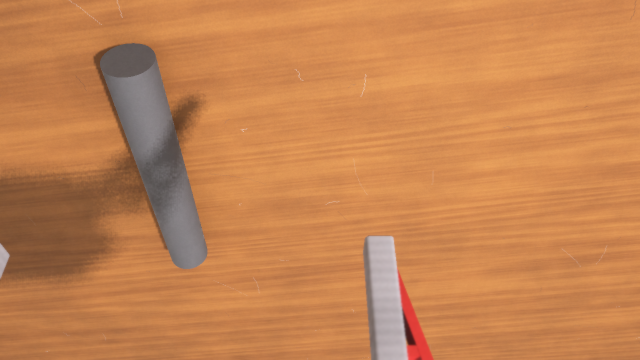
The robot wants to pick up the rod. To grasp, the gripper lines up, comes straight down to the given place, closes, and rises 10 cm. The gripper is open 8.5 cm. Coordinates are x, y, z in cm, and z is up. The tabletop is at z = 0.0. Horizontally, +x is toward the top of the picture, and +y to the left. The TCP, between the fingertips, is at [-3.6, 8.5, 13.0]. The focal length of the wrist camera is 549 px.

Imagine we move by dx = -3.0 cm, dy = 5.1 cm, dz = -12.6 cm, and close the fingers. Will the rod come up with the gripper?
No.
